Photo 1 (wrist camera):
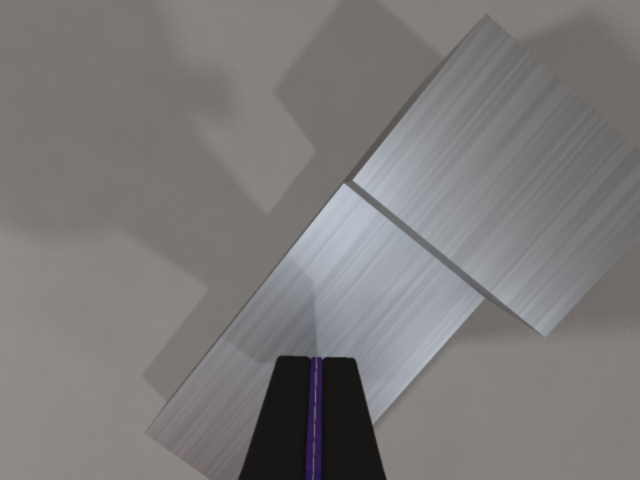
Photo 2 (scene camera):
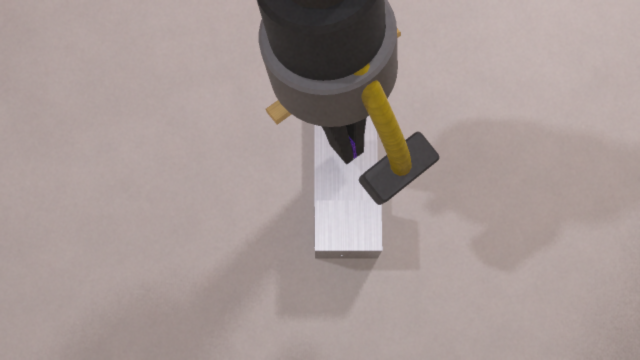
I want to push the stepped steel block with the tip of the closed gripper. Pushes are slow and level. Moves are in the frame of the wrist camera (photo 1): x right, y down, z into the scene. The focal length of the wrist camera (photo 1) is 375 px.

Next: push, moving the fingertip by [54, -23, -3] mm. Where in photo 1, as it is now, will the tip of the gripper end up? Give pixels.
[556, 303]

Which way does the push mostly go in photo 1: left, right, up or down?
right

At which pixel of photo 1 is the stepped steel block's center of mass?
[388, 273]

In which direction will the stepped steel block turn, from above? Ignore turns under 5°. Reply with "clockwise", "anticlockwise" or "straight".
anticlockwise

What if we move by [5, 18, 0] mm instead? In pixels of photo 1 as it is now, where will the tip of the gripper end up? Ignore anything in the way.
[338, 476]
